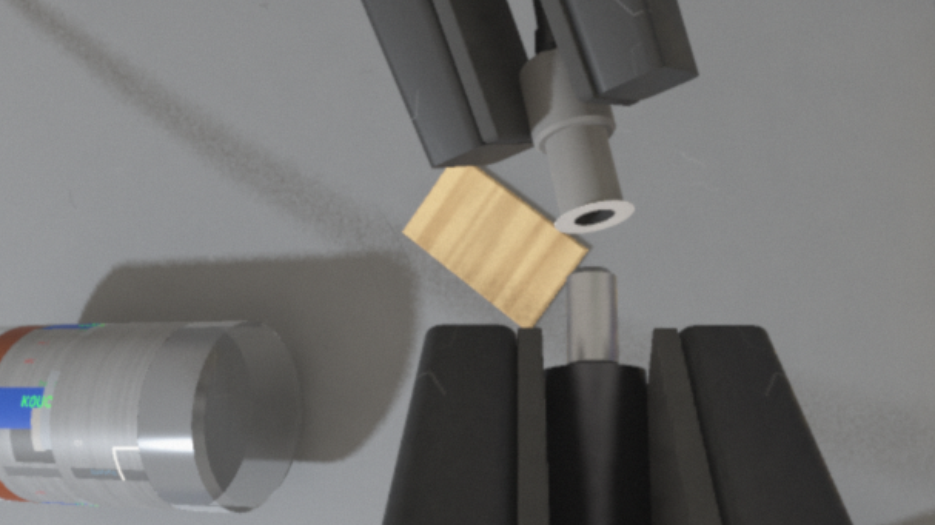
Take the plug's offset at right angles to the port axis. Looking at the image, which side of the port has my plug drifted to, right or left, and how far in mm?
Left, 2 mm
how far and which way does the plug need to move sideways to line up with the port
2 mm right
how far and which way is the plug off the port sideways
2 mm left
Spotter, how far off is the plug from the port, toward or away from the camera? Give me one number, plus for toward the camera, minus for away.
+25 mm
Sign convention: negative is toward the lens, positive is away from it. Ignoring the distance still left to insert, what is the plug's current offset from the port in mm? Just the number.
-25
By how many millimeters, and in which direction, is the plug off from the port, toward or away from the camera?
25 mm toward the camera
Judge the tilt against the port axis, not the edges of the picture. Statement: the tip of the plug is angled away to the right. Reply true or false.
true
